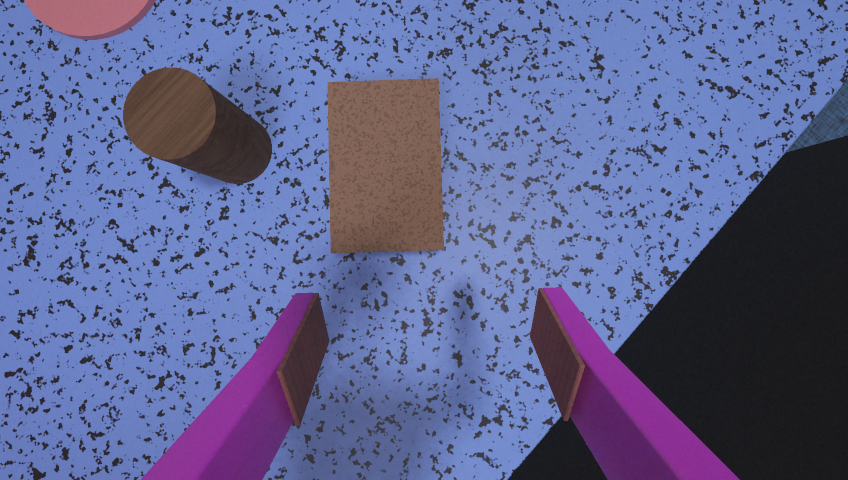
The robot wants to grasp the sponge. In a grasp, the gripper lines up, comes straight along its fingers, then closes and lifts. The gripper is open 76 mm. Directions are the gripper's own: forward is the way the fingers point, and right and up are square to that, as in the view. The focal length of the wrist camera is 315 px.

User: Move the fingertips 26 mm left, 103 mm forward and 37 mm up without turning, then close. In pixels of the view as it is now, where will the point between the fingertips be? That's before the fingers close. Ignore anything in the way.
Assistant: (381, 152)

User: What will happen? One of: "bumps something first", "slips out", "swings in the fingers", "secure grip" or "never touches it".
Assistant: secure grip
